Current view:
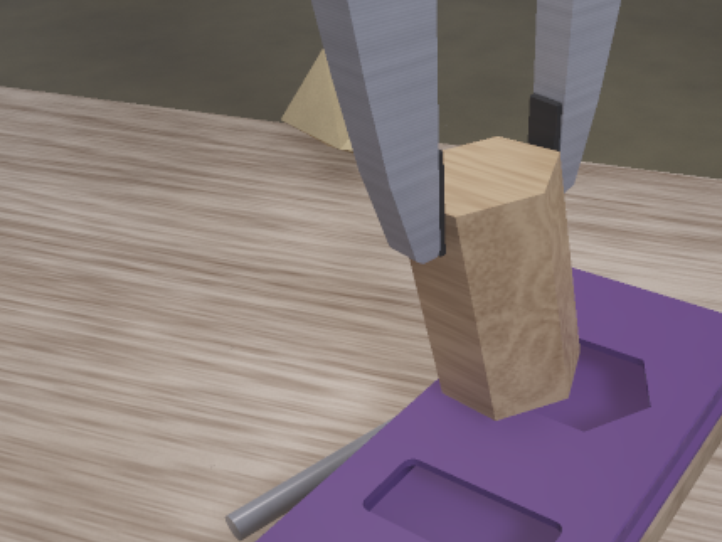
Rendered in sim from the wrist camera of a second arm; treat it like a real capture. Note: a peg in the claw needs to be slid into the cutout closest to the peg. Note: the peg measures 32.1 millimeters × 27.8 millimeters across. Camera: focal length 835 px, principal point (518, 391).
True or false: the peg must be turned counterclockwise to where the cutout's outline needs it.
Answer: True
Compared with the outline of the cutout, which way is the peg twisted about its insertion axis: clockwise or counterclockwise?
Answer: It's twisted clockwise.
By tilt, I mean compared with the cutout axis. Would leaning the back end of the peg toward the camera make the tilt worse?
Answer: Yes
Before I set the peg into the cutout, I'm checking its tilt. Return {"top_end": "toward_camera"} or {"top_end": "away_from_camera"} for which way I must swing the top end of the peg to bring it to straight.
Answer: {"top_end": "away_from_camera"}
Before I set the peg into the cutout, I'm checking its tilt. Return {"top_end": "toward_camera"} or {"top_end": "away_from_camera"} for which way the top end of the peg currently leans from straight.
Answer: {"top_end": "toward_camera"}
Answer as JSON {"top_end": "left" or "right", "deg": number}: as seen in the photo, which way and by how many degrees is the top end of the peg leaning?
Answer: {"top_end": "left", "deg": 7}
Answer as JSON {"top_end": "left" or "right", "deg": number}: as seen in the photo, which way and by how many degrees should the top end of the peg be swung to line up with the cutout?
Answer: {"top_end": "right", "deg": 7}
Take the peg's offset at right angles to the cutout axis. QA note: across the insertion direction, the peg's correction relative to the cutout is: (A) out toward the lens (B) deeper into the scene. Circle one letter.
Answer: B
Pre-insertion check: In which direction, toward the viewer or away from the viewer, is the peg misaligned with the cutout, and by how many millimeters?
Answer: Toward the viewer, 3 mm
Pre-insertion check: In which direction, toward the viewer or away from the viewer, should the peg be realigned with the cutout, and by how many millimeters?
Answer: Away from the viewer, 3 mm
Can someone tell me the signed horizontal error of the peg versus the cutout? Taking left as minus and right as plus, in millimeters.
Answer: -15 mm
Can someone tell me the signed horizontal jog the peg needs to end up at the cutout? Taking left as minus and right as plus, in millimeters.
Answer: +15 mm
